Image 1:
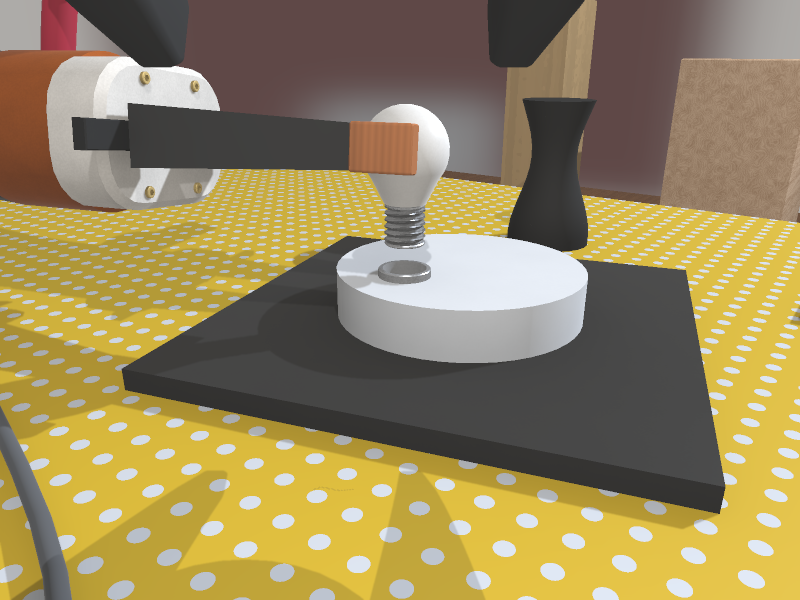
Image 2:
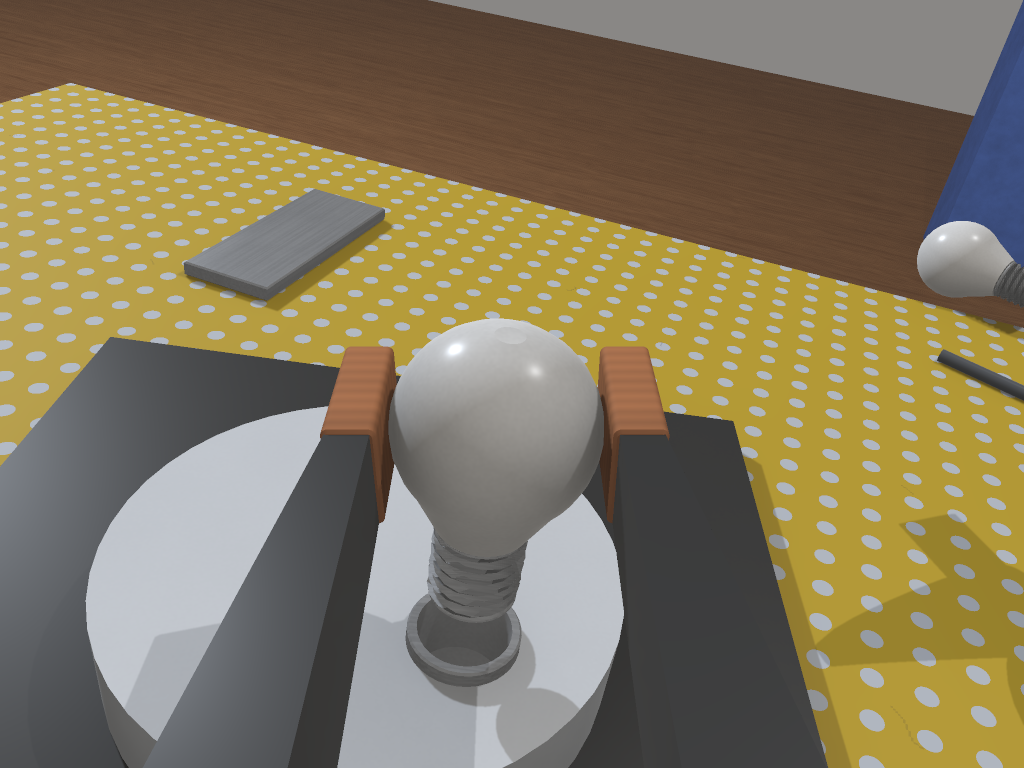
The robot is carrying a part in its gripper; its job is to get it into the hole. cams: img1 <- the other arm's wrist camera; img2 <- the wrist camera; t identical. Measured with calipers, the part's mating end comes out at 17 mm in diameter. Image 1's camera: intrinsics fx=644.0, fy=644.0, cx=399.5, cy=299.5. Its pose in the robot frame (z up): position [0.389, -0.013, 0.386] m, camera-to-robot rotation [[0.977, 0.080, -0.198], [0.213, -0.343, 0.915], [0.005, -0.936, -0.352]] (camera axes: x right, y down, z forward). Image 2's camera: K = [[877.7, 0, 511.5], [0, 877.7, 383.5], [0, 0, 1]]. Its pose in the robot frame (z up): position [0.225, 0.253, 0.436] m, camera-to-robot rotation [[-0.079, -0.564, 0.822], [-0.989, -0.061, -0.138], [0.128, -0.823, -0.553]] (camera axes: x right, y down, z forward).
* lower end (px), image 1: [404, 243]
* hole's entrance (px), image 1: [404, 267]
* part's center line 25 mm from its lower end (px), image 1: [405, 182]
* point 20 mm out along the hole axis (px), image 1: [405, 220]
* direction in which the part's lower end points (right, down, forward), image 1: [0.00, 0.94, 0.35]
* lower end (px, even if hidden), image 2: [472, 589]
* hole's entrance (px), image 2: [464, 626]
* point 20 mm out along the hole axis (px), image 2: [475, 551]
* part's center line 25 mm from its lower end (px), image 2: [487, 486]
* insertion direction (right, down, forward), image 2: [-0.13, 0.82, 0.55]
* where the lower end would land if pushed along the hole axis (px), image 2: [466, 626]
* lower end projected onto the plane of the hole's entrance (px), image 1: [404, 267]
